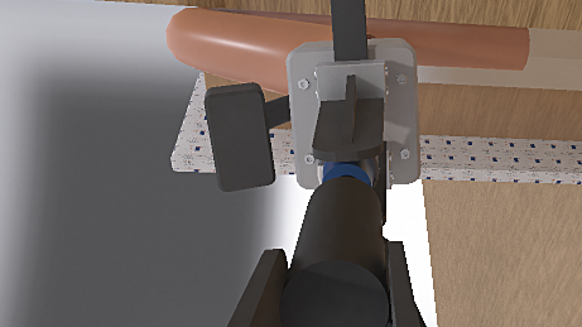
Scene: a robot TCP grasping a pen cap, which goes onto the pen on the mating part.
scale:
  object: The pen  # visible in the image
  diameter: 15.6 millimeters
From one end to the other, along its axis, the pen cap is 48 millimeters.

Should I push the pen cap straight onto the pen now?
Yes. It's lined up and straight, so guide it straight on.
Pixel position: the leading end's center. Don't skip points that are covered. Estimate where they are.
[344, 211]
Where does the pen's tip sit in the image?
[345, 200]
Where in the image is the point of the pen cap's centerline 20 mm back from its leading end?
[341, 244]
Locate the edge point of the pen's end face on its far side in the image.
[344, 208]
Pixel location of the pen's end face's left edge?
[336, 199]
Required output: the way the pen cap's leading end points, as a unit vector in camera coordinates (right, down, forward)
[-0.06, -0.22, 0.97]
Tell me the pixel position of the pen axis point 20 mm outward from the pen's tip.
[342, 228]
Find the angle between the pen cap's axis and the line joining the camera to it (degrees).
20 deg
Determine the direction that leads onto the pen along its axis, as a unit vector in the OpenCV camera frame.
[-0.06, -0.22, 0.97]
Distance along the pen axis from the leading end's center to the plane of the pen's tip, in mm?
8.7 mm
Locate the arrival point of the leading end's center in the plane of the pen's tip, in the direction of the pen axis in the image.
[345, 200]
